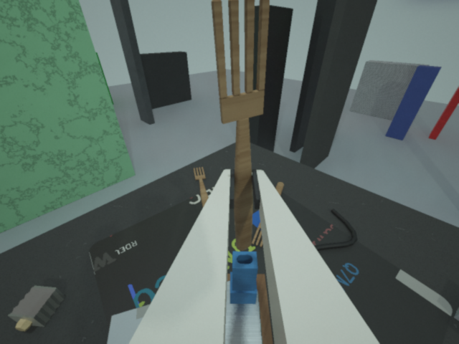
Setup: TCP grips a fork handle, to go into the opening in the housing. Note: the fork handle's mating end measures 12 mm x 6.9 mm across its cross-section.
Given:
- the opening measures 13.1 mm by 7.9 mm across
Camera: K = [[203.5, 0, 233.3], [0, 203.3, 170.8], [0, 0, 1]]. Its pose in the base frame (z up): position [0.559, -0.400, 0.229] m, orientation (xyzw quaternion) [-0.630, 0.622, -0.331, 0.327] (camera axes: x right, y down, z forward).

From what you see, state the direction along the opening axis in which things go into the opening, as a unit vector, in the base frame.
[0.00, 0.00, -1.00]
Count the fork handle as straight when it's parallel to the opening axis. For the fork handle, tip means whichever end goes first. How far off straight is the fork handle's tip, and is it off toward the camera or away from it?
6°, away from the camera
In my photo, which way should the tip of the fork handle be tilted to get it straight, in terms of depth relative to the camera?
Toward the camera
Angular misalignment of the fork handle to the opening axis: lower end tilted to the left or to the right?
Right
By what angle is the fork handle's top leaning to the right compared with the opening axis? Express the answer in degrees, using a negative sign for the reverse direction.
-2
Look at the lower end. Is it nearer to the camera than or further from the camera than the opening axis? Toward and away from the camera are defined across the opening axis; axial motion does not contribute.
Nearer
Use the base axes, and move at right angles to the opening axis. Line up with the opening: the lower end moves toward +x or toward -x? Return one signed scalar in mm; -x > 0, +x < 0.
-2
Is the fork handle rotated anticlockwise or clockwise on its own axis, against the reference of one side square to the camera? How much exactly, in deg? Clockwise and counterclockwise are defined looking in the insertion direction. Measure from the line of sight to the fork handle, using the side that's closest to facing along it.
Anticlockwise, 27°
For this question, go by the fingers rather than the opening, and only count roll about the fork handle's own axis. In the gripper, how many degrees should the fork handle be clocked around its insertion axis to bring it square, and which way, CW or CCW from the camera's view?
26° CW
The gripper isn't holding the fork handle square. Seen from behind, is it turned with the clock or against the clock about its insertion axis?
It's turned against the clock.
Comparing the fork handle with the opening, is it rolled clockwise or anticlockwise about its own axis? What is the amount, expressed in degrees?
Anticlockwise, 26°
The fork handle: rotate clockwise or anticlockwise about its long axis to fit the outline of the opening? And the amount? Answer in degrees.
Clockwise, 26°
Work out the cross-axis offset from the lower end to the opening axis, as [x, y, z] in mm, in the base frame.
[1.9, -1.6, 0.0]
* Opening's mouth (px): (244, 259)
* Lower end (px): (243, 247)
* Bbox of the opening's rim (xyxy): [236, 254, 252, 263]
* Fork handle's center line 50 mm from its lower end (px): (243, 203)
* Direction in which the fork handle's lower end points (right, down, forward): [0.04, 0.76, 0.65]
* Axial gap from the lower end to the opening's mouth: 19 mm
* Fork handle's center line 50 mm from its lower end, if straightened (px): (246, 196)
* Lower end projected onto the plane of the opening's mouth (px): (242, 261)
